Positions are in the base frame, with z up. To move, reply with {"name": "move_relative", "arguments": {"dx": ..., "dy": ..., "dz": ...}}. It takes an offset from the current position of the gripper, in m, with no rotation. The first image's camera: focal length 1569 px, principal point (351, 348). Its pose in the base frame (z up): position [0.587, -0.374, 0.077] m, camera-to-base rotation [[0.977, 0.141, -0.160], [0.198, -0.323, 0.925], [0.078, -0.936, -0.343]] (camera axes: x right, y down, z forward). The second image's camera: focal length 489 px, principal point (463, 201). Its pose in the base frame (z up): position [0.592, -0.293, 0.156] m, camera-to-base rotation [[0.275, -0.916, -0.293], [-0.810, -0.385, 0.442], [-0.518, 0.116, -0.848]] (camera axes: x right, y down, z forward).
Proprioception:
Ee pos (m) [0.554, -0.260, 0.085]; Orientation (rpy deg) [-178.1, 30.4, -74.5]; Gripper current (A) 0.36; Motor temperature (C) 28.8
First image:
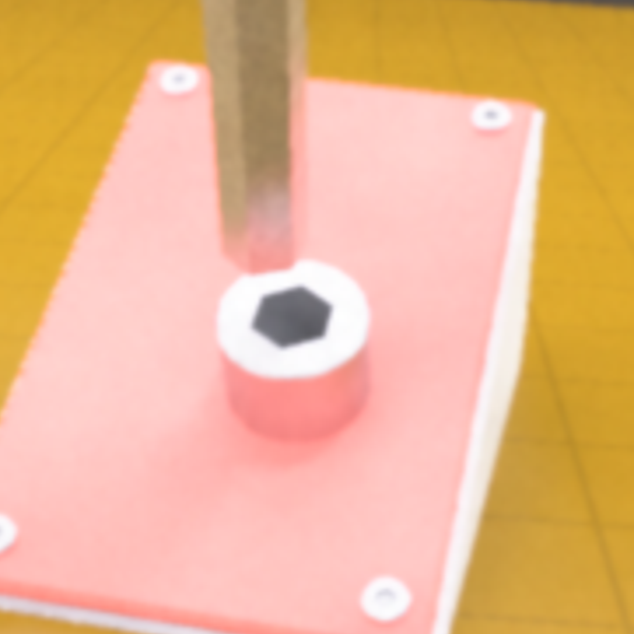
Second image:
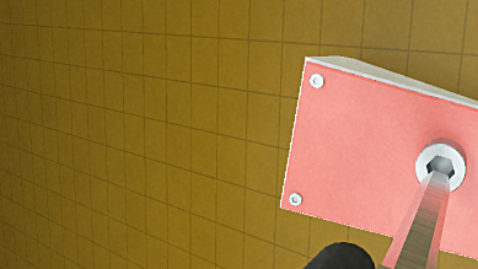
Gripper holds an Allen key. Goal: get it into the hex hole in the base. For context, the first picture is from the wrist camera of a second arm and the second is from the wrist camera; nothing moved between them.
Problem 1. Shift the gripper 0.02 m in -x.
{"name": "move_relative", "arguments": {"dx": -0.020, "dy": 0.000, "dz": 0.000}}

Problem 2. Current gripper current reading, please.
0.36 A
